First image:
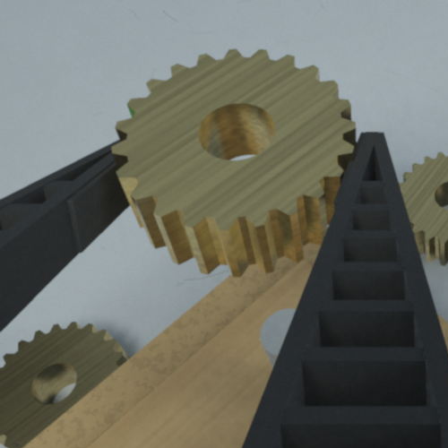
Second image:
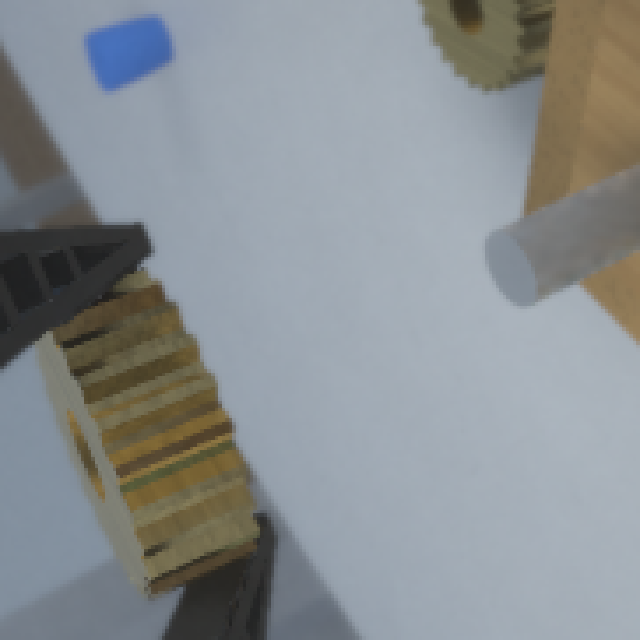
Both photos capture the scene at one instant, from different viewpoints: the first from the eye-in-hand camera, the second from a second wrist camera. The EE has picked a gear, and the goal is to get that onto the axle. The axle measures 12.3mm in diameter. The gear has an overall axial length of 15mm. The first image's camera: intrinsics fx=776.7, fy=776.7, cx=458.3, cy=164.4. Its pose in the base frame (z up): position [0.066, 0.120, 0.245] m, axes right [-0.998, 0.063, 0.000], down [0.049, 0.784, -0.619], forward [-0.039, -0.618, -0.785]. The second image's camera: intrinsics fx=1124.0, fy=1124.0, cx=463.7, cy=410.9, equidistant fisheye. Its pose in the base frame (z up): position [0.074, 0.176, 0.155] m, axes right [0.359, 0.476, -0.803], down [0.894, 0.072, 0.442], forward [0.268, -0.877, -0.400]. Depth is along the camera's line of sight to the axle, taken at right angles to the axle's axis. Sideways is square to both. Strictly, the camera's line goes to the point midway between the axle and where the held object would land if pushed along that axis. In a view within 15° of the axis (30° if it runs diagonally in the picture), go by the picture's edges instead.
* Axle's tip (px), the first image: (286, 331)
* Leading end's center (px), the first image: (247, 181)
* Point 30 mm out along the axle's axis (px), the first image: (261, 266)
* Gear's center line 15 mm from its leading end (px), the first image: (237, 131)
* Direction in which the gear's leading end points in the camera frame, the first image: [-0.09, 0.61, 0.79]
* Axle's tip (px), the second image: (509, 269)
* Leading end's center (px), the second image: (188, 413)
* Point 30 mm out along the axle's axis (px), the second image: (335, 356)
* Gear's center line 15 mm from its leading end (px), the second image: (87, 455)
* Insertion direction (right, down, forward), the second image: [0.80, -0.44, 0.40]
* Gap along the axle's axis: 50 mm
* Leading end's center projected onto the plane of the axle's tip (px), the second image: (484, 266)
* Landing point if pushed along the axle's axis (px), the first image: (291, 305)

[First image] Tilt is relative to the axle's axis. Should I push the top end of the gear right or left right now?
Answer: Left

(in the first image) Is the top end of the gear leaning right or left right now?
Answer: Right

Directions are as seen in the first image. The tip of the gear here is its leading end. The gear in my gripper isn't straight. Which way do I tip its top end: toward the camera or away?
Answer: Away from the camera.

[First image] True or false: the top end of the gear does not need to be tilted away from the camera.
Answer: False

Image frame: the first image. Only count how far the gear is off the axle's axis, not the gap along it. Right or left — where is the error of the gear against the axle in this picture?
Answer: Right

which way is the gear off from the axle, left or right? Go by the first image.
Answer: right

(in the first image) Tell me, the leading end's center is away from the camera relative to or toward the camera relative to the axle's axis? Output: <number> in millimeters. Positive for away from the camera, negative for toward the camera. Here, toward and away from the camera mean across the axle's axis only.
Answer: 6

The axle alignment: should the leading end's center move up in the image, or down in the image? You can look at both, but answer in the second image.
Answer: Down

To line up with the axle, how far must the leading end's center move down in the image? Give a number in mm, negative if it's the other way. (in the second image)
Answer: 2
